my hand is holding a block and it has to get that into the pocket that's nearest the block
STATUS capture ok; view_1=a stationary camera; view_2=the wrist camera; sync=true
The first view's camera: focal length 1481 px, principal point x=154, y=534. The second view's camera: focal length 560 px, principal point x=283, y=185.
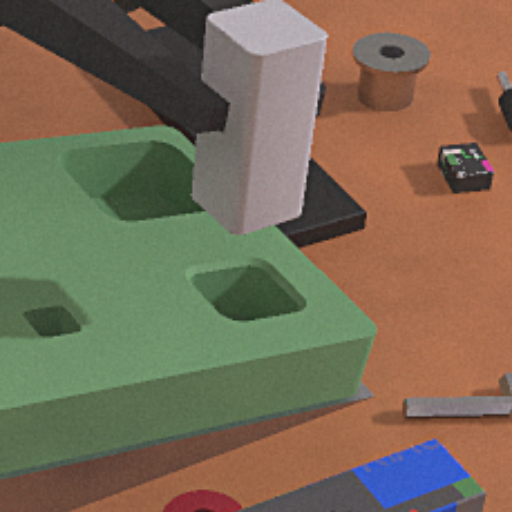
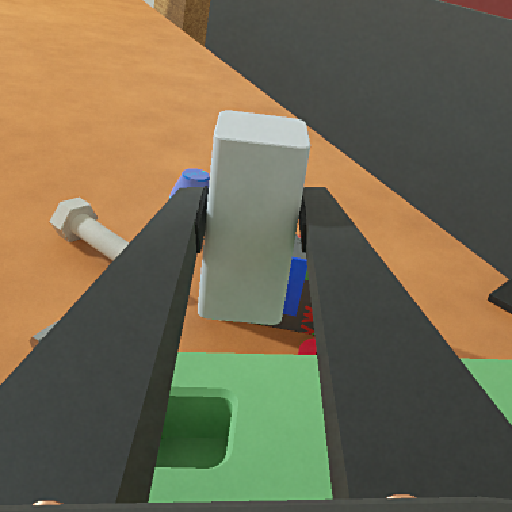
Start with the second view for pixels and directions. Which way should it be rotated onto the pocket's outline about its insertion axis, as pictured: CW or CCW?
CW
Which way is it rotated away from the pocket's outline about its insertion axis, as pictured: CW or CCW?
CCW
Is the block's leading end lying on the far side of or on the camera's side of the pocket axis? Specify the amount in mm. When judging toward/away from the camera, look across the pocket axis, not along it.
8.9 mm to the far side
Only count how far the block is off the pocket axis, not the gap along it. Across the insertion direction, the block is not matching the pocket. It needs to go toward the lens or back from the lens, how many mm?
Toward the lens, 8.9 mm.
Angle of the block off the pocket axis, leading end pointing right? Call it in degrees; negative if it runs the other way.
-7.2
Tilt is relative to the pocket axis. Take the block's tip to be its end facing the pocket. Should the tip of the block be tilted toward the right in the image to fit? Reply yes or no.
yes
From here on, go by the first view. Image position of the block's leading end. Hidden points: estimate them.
x=246, y=205
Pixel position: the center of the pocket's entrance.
x=245, y=288
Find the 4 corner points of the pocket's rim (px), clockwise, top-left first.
x=185, y=270, x=259, y=258, x=306, y=306, x=231, y=320
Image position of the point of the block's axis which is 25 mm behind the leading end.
x=255, y=124
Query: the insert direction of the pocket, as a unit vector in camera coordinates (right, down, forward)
[-0.17, 0.73, 0.66]
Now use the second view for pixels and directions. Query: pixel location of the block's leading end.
x=241, y=297
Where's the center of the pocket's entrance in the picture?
x=184, y=424
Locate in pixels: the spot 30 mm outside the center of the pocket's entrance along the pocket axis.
x=177, y=345
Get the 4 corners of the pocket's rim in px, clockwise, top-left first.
x=150, y=390, x=233, y=392, x=223, y=464, x=127, y=461
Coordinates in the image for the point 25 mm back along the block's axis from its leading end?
x=250, y=223
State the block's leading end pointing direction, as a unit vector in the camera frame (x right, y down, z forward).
[-0.14, 0.91, 0.40]
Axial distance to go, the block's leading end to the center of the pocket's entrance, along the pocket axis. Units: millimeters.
38.2 mm
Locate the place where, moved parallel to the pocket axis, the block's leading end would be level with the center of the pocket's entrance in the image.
x=243, y=396
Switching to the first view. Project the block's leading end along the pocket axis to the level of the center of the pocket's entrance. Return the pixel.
x=219, y=318
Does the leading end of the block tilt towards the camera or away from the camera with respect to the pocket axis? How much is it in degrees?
4.5° away
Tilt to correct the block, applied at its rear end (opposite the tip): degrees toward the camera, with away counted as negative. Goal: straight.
-4.5°
